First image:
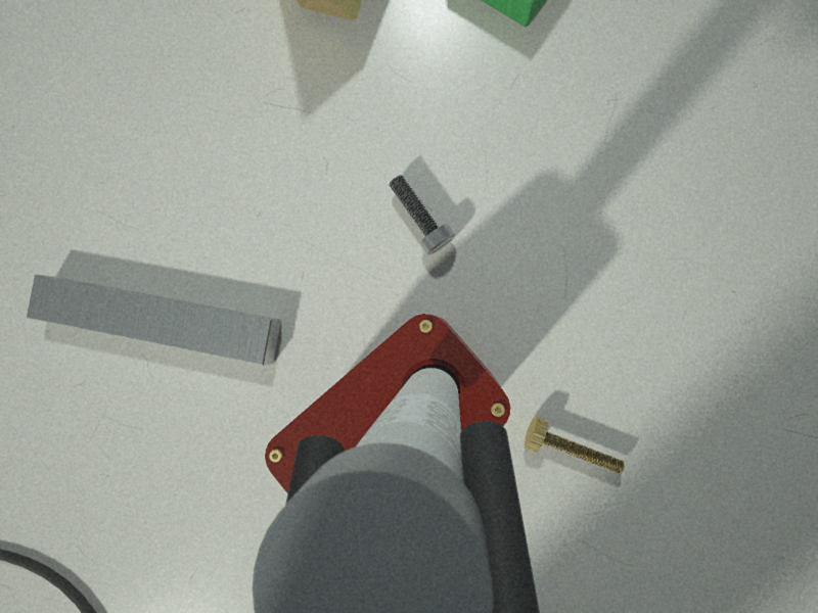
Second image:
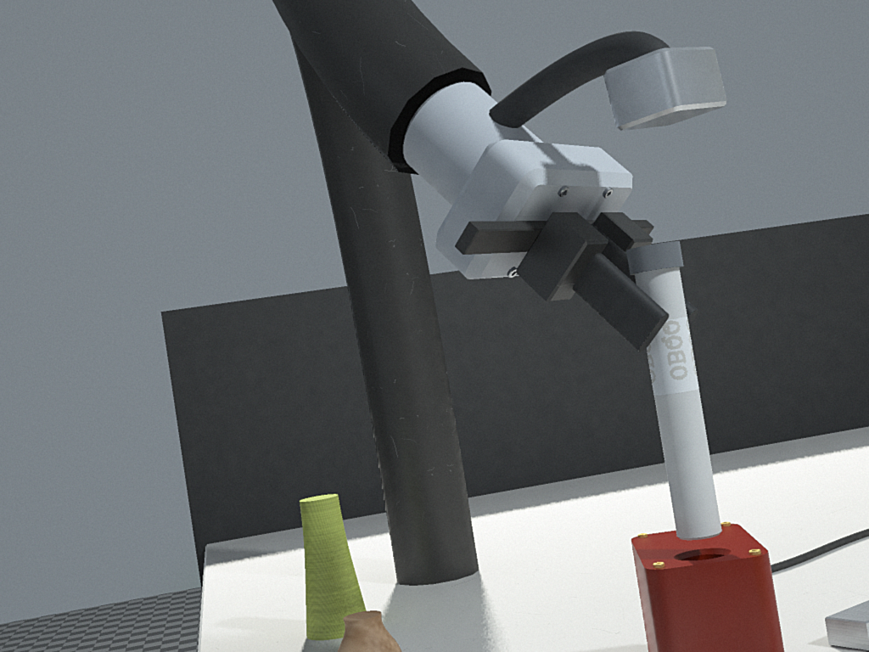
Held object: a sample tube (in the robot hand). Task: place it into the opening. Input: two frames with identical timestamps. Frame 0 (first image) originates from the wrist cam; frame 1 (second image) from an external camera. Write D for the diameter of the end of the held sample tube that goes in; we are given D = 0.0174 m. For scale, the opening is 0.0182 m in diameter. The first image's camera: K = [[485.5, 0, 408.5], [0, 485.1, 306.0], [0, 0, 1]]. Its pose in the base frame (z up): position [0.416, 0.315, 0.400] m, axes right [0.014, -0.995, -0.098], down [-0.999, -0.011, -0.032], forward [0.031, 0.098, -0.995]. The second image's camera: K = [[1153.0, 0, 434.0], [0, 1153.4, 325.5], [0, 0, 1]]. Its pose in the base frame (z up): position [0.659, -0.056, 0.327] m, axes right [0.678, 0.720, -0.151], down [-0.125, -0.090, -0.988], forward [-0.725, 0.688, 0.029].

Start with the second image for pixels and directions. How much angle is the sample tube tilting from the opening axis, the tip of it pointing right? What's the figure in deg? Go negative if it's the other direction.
0

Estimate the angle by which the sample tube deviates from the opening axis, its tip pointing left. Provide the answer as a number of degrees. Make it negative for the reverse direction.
0
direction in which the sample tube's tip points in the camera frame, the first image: [0.09, 0.03, 1.00]
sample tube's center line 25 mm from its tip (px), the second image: [689, 472]
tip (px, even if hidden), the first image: [431, 394]
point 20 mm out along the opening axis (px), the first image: [430, 401]
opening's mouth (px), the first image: [433, 391]

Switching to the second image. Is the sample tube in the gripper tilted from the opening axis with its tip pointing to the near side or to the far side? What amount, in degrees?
0°
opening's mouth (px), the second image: [702, 554]
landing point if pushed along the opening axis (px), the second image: [702, 554]
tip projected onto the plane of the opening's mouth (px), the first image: [432, 391]
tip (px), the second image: [699, 535]
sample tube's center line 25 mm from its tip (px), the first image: [427, 408]
